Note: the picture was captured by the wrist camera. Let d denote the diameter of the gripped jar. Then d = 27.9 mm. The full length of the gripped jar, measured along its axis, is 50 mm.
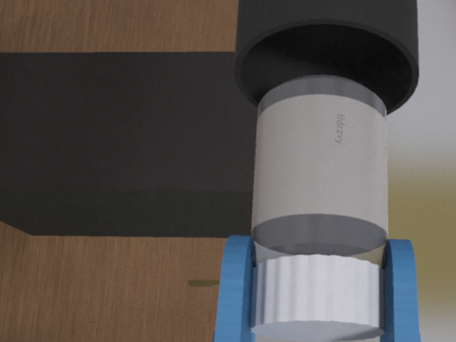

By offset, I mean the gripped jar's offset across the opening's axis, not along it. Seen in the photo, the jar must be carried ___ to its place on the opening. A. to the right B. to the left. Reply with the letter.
A
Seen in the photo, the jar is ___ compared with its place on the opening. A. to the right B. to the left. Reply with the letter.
B
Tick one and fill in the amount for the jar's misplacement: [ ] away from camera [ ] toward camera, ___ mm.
Away from camera, 3 mm
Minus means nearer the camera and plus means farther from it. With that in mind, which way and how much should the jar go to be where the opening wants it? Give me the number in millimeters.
-3 mm
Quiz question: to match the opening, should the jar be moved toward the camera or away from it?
Toward it
